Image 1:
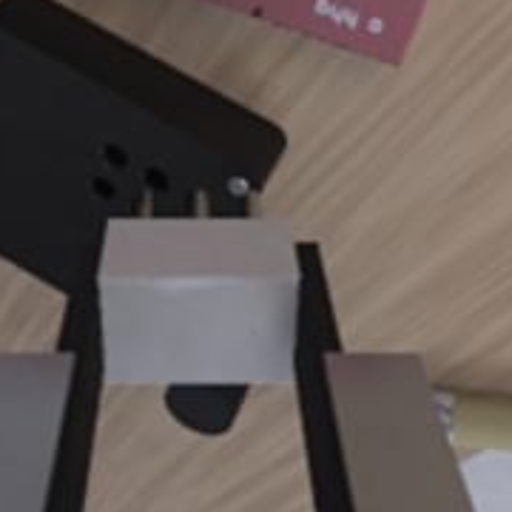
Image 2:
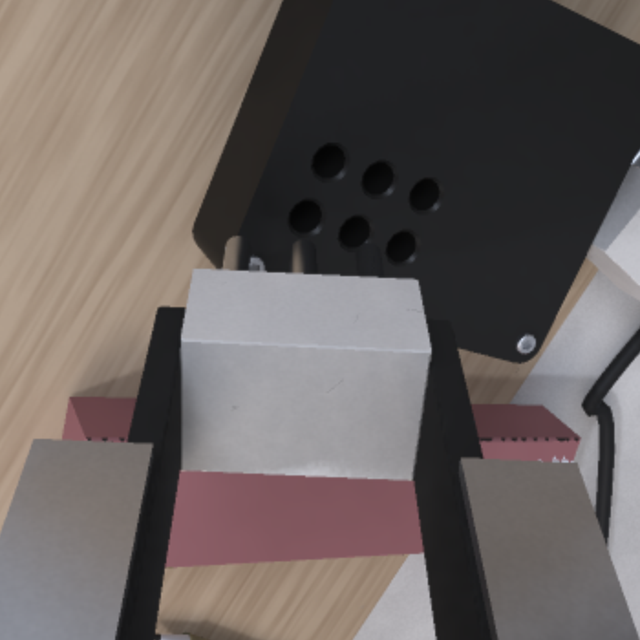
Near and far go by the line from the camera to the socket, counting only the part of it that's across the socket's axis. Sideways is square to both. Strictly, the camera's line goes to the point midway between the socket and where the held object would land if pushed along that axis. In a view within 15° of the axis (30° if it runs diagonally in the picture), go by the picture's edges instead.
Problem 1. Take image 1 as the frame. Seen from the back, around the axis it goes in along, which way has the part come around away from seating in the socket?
Counterclockwise
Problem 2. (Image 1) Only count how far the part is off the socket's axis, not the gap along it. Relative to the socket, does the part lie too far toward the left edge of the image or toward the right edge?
It lies too far toward the right edge.
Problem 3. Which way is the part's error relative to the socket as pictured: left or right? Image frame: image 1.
Right
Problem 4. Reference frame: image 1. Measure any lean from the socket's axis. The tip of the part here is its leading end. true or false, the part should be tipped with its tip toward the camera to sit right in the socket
true
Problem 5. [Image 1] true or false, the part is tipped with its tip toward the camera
false
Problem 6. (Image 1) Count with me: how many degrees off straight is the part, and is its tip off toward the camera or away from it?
17 degrees, away from the camera.
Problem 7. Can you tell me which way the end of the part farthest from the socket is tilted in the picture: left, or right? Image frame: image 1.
Right
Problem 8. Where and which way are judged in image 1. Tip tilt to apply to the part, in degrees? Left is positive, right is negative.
-15°
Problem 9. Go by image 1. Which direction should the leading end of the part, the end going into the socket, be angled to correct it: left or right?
right
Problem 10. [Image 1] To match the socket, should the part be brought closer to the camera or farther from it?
Farther
